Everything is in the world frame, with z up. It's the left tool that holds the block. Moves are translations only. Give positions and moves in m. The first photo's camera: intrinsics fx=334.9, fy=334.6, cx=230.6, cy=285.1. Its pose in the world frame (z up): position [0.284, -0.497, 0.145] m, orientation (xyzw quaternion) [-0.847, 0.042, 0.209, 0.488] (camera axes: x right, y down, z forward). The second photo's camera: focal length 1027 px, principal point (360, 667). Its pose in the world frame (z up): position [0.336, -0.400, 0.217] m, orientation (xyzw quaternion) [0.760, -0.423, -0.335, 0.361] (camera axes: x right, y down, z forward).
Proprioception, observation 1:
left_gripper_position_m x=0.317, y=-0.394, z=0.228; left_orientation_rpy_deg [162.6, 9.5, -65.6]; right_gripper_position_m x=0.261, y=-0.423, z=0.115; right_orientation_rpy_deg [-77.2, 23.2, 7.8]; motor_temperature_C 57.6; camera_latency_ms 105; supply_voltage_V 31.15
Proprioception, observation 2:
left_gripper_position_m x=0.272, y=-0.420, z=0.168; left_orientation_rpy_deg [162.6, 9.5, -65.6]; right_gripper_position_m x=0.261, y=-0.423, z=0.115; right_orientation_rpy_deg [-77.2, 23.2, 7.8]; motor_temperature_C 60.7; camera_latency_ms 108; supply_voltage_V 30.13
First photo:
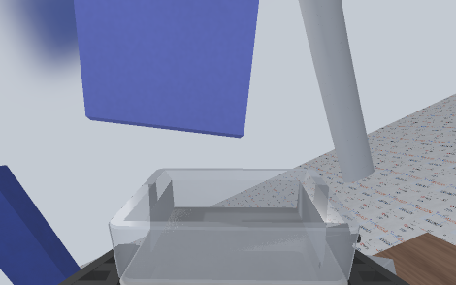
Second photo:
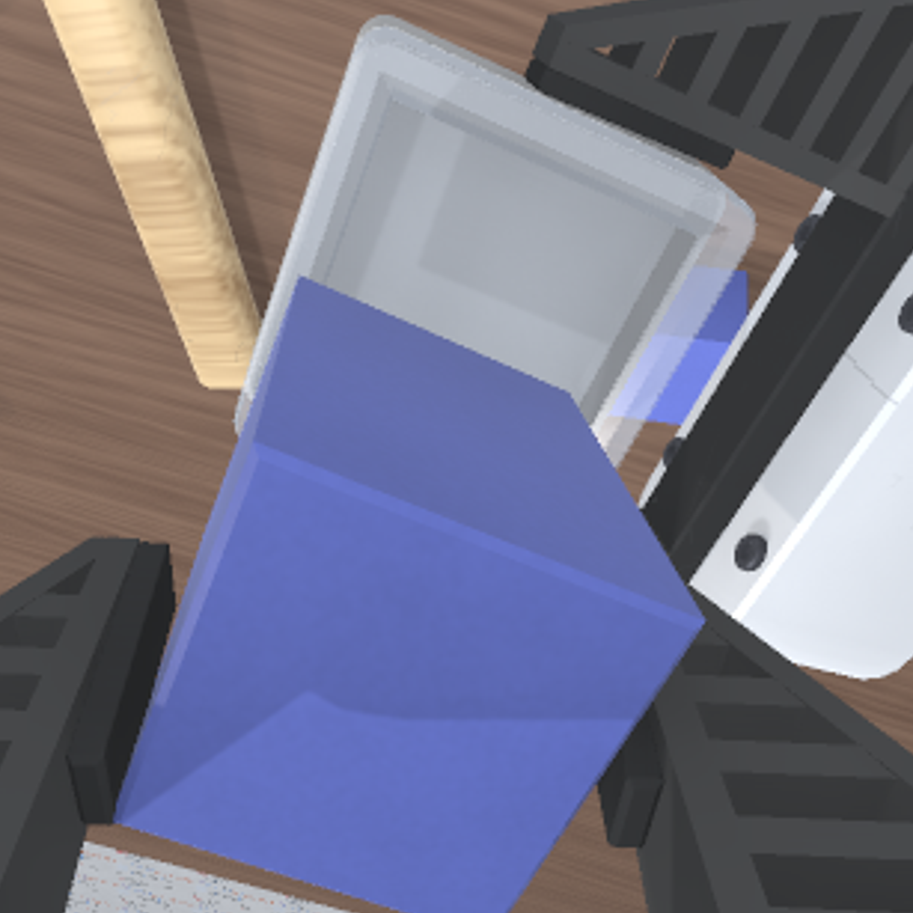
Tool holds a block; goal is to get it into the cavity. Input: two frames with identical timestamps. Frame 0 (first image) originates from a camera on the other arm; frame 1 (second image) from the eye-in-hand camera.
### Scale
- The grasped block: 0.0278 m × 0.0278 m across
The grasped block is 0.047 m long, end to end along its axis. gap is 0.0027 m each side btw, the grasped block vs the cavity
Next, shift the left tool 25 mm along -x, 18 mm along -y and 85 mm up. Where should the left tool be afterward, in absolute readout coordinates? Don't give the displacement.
x=0.247, y=-0.438, z=0.253
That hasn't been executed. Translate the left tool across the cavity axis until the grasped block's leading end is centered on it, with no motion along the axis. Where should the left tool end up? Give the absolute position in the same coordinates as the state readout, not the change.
x=0.284, y=-0.425, z=0.163
